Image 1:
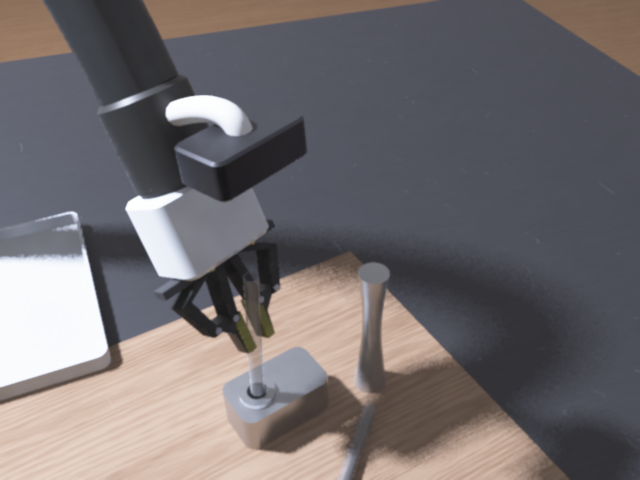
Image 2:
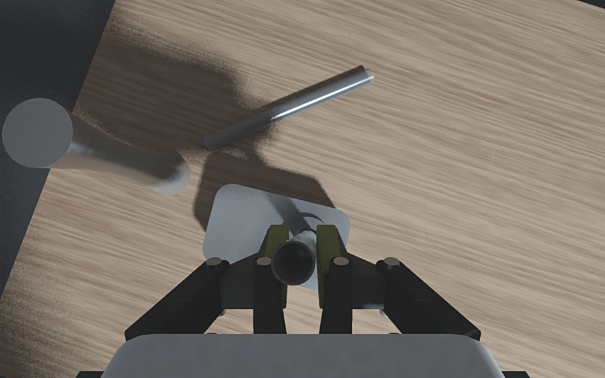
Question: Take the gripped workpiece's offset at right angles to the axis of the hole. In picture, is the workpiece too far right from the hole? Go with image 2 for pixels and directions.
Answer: Yes
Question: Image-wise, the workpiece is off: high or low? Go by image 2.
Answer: High
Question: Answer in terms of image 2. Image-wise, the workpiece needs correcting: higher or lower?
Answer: Lower
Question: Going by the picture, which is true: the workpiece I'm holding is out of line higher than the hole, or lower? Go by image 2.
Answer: higher
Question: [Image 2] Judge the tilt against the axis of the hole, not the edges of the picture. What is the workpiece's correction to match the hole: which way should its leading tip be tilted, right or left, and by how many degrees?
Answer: Left, 2 degrees
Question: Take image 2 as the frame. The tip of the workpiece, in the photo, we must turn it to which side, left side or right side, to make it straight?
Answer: left
